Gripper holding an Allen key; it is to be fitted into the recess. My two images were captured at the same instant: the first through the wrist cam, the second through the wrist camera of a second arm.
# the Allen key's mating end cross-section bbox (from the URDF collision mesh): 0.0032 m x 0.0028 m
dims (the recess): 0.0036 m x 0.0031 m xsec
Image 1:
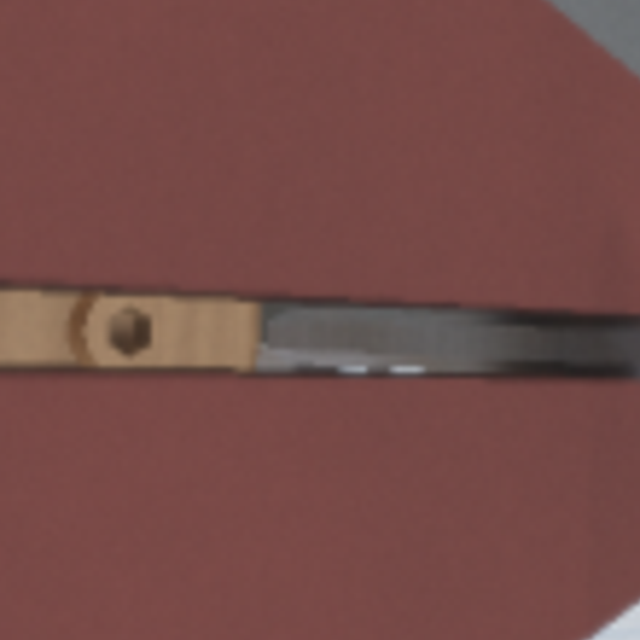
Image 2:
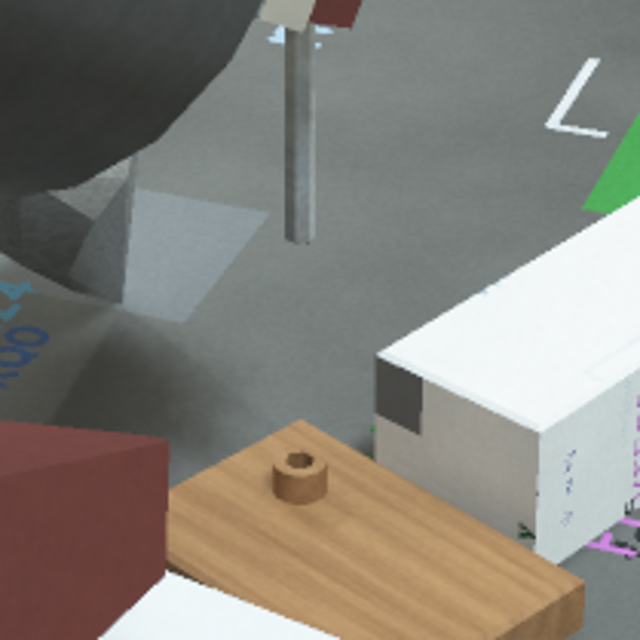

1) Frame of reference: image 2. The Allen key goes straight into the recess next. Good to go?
Yes. It's lined up and straight, so slide it straight in.
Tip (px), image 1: (288, 336)
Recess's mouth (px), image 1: (129, 331)
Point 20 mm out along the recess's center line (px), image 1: (235, 334)
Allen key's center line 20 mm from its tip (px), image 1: (426, 340)
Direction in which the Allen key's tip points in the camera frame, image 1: [-0.48, -0.03, 0.88]
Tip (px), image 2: (299, 238)
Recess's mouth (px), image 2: (299, 460)
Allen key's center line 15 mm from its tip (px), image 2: (299, 114)
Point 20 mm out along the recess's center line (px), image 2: (299, 307)
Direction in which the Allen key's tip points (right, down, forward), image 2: [0.03, 0.88, 0.47]
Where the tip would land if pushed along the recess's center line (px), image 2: (300, 460)
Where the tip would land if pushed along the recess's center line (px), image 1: (131, 331)
